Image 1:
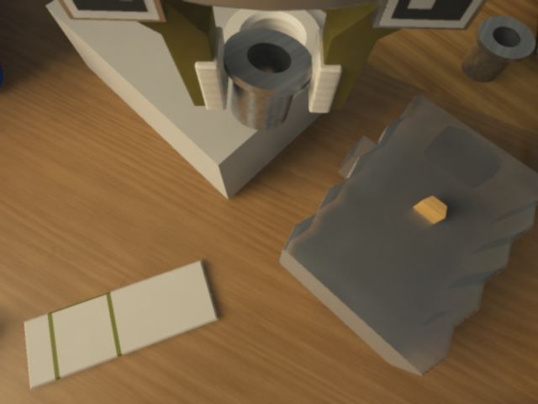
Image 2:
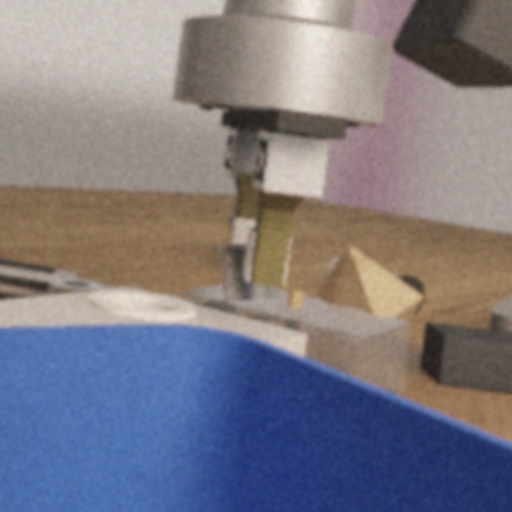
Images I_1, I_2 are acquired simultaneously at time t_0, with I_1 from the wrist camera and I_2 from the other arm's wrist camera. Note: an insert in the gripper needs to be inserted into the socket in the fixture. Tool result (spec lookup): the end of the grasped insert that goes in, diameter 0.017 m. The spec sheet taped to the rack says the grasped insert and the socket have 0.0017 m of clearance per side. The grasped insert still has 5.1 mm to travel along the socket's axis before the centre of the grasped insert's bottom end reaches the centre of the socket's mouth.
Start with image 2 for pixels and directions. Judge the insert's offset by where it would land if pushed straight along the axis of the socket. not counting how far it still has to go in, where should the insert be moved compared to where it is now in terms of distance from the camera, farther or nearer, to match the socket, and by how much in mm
nearer, 2 mm
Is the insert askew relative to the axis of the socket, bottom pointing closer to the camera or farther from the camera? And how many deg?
7° closer
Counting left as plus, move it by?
33 mm
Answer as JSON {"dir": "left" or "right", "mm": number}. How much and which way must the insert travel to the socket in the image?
{"dir": "left", "mm": 33}
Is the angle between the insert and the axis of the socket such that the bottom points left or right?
Right
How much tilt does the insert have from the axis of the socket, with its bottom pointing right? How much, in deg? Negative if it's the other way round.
+10
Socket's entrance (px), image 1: (272, 35)
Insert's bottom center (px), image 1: (259, 107)
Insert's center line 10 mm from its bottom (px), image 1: (264, 80)
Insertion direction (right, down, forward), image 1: [-0.02, 0.34, 0.94]
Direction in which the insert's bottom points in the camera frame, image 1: [-0.17, 0.47, 0.86]
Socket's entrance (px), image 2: (142, 301)
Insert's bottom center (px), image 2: (251, 298)
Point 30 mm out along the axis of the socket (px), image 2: (155, 206)
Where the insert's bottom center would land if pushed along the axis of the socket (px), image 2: (249, 315)
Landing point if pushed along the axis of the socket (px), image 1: (259, 118)
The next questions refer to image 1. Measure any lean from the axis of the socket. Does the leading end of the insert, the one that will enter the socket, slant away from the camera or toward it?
toward
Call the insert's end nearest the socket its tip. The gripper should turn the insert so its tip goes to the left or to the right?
So the tip goes to the right.
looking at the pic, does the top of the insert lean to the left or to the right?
right
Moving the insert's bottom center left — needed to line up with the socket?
No
